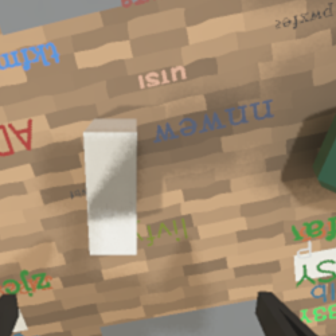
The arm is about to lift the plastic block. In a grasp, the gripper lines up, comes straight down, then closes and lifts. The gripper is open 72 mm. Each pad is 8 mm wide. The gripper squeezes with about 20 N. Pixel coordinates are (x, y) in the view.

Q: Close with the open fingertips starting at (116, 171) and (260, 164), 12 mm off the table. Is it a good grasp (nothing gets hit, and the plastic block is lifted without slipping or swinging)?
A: No
